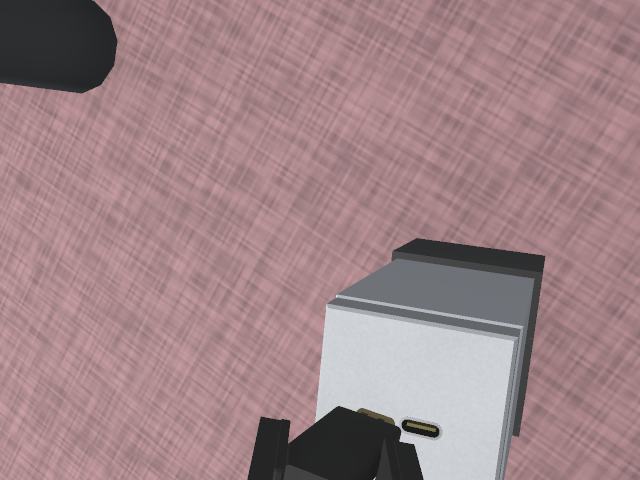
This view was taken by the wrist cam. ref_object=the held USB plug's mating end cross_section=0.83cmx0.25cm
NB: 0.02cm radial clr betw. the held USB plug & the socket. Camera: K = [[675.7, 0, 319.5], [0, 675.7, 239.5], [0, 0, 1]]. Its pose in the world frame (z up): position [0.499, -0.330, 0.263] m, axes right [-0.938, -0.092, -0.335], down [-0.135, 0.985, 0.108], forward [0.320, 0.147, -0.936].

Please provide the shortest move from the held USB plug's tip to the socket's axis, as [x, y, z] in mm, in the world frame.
[-7.1, 6.3, 0.0]
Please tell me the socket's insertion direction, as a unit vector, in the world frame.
[0.00, 0.00, -1.00]
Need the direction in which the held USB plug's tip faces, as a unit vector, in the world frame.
[-0.03, 0.09, -1.00]
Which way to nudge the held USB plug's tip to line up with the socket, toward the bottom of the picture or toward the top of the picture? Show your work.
Tip at (376, 418), socket at (420, 428)
Gap along the axis ≈ 14.8 mm
Pushed straight in, it lands at (392, 395)
Its miss has a component of 29.6 px toward the top of the picture
Scale that way ≈ 4.25 px/mm
Offset = 29.6 / 4.25 = 7.0 mm
So: down
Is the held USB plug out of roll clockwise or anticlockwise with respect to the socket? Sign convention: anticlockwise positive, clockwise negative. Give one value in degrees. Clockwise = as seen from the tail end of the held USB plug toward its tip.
-6
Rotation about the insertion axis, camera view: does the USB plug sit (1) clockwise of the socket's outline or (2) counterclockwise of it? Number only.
1
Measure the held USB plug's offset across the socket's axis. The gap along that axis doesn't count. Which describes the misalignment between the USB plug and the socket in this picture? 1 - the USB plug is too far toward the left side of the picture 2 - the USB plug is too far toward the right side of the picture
1
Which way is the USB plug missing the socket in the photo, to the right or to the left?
It's missing it to the left.
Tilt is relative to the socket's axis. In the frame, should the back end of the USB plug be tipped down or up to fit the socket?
down
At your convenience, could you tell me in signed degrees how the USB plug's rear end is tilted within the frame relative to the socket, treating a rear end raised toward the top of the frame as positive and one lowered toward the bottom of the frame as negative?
+5°
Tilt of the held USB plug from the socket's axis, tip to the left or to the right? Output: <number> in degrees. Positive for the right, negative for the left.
1
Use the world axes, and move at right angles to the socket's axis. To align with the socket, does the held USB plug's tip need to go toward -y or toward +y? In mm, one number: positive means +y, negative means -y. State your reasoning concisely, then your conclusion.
Move to the right ≈ 6.5 mm, along [-1.00, -0.10, 0.00]
Move toward the bottom of the picture ≈ 7.0 mm, along [-0.10, 1.00, 0.00]
y: 6.5 × -0.1 + 7.0 × 1.0 = 6.4 mm
So: 6.4
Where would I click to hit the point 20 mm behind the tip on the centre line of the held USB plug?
(345, 447)
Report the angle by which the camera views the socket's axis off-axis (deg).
24
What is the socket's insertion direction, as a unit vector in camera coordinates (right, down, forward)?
[0.33, -0.11, 0.94]
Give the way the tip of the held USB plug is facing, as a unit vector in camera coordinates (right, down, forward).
[0.35, -0.02, 0.94]
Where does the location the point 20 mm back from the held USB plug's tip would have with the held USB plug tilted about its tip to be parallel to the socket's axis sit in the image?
(347, 457)
